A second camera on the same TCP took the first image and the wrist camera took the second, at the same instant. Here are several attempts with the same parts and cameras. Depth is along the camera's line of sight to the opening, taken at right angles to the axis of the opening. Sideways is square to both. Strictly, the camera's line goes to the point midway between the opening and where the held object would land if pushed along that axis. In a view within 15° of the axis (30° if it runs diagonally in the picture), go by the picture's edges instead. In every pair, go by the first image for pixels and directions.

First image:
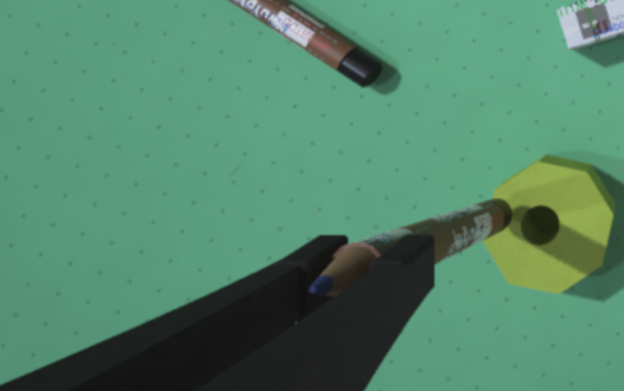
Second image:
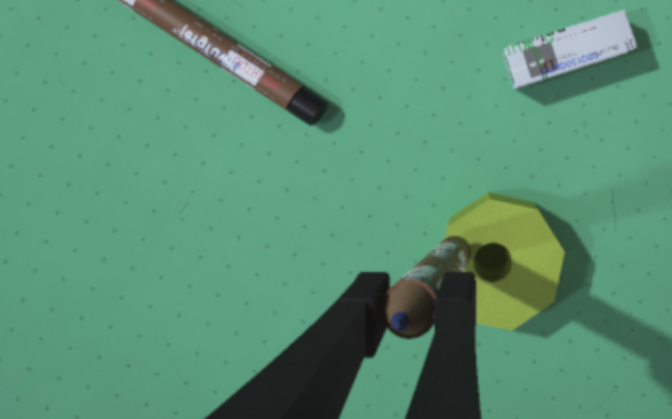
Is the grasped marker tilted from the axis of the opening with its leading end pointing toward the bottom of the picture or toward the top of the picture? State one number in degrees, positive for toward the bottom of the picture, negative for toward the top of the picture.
6
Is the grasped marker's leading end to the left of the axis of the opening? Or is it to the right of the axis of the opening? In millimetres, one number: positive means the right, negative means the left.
-15.0
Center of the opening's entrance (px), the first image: [540, 225]
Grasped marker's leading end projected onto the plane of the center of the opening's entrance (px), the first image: [502, 208]
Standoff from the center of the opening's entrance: 11.0 mm

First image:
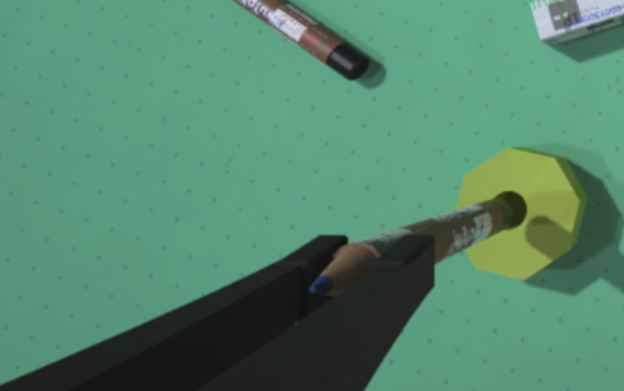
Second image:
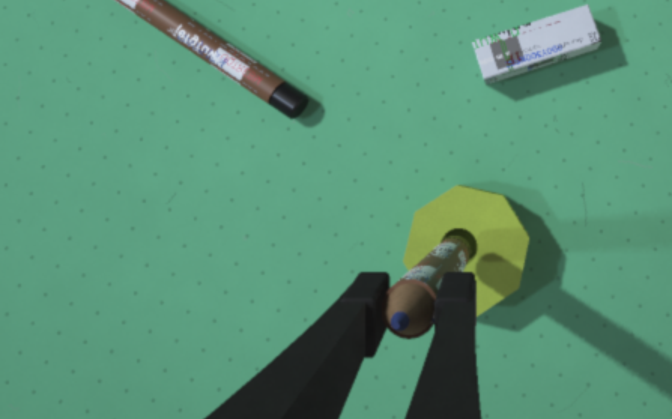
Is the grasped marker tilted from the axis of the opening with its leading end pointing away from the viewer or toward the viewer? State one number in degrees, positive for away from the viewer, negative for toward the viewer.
0
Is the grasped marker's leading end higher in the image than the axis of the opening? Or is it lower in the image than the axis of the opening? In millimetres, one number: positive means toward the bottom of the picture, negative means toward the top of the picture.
0.0
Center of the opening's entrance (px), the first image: [508, 210]
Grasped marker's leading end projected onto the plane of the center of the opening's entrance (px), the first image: [508, 210]
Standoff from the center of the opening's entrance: 16.9 mm

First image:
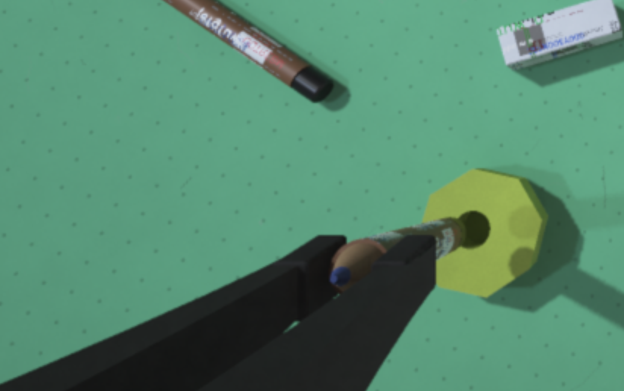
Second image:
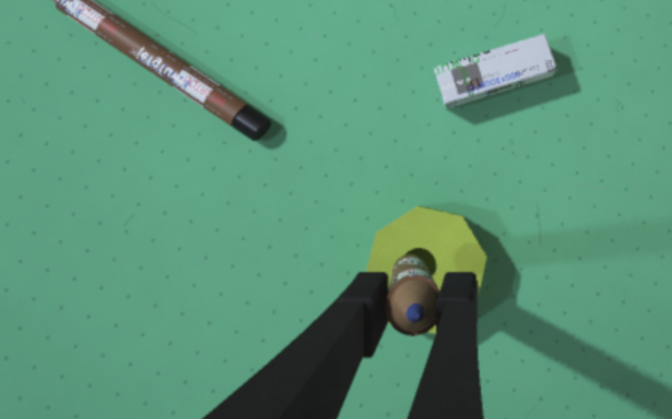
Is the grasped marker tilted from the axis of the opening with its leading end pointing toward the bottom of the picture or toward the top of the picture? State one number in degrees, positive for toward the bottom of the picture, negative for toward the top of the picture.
2
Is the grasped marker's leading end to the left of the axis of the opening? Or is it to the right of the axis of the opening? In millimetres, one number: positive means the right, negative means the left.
-1.6
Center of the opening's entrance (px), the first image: [471, 229]
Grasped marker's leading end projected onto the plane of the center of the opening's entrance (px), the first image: [468, 226]
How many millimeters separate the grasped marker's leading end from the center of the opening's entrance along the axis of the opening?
Unclear at this size: roughly 23 to 55 mm. A closer look would settle it.

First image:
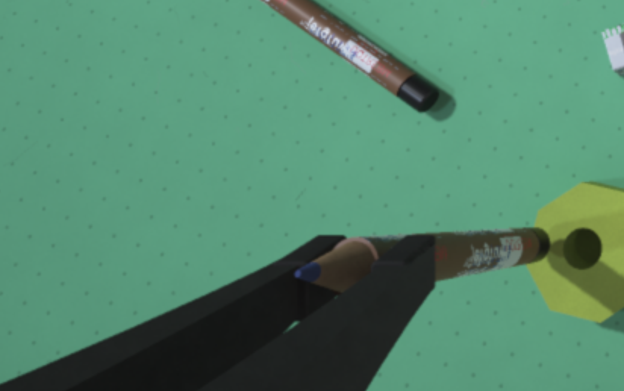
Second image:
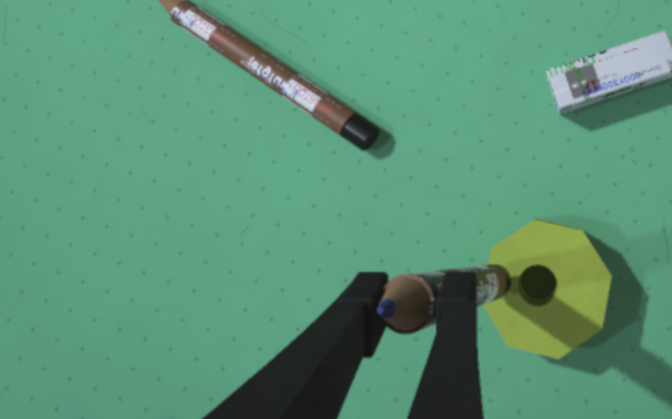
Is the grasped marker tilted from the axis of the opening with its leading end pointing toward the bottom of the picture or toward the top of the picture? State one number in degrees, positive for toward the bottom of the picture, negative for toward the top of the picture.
4
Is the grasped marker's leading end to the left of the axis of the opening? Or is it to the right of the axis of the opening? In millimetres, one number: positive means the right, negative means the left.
-15.8
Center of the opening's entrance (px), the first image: [582, 248]
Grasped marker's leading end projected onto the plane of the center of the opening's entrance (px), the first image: [542, 241]
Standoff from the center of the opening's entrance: 10.9 mm
